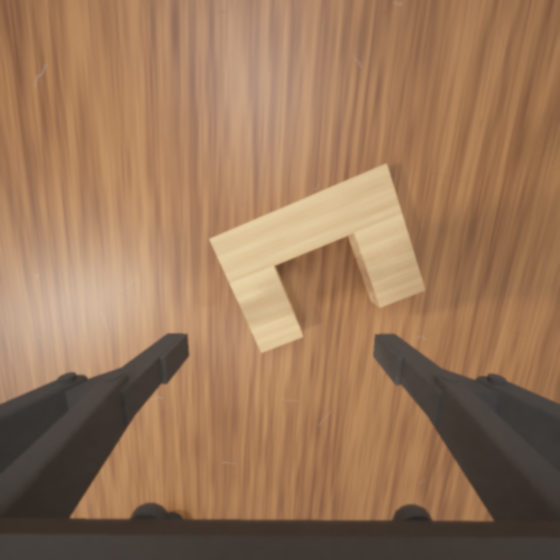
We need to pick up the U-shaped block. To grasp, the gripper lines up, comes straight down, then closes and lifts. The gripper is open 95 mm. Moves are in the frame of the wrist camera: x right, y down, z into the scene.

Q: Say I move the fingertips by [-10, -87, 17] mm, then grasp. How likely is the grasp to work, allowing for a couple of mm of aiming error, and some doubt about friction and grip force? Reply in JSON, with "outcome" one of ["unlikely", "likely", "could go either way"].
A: {"outcome": "unlikely"}

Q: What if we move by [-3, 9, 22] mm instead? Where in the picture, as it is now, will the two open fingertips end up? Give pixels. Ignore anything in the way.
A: [198, 348] and [353, 348]

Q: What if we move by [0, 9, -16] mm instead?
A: [174, 375] and [388, 376]

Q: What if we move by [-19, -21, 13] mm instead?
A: [165, 301] and [331, 301]

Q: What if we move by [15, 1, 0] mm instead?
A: [217, 345] and [402, 346]
